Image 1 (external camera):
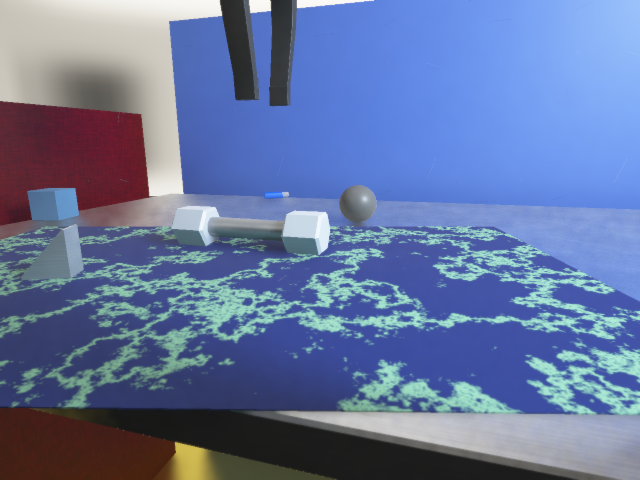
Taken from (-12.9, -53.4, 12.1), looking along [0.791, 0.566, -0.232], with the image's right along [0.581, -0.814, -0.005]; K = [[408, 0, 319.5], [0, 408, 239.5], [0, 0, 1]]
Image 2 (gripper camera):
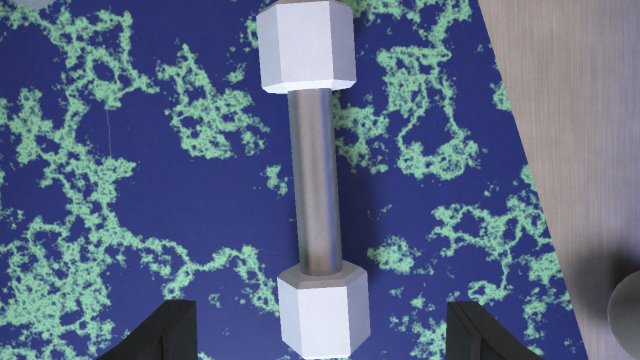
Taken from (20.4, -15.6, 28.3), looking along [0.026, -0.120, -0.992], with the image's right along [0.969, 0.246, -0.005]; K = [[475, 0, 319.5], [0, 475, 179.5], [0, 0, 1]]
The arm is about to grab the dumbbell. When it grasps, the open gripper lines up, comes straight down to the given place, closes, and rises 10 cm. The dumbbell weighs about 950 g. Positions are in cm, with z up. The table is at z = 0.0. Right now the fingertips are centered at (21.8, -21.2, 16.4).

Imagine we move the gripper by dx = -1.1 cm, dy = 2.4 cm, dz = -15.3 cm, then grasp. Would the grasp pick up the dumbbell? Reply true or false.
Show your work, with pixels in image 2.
Open fingertips: (257, 177) and (370, 178)
Their height above the table: 1.1 cm
Way in: clear.
The fingers overlap it by 2.3 cm from their tips.
Width at the pads: 2.5 cm
Once gripped, the pads press on it head-on.
Weight: about 950 g
Center of mass: (315, 181), 0.1 cm horizontally from the middle of where it's gripped
The pads can hold that.
Answer: true
